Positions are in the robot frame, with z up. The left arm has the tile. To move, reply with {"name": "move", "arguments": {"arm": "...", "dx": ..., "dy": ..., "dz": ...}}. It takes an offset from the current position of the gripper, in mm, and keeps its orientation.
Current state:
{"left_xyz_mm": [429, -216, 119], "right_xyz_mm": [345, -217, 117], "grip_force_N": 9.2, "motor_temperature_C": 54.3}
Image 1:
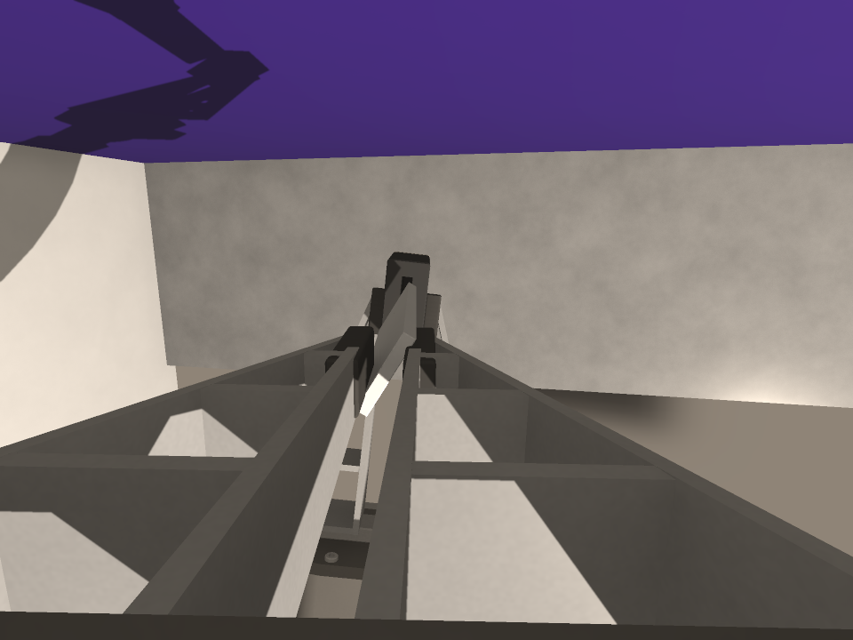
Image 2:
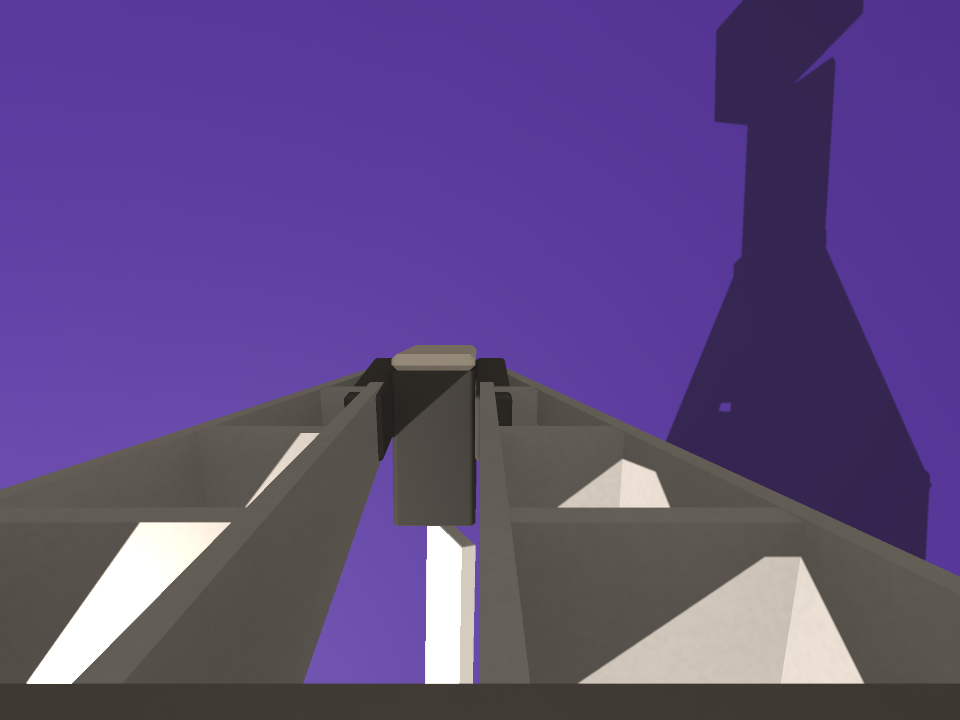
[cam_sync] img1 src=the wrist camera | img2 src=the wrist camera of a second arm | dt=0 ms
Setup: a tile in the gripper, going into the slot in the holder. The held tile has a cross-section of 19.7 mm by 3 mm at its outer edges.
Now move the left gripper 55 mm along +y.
{"name": "move", "arguments": {"arm": "left", "dx": 0, "dy": 55, "dz": 0}}
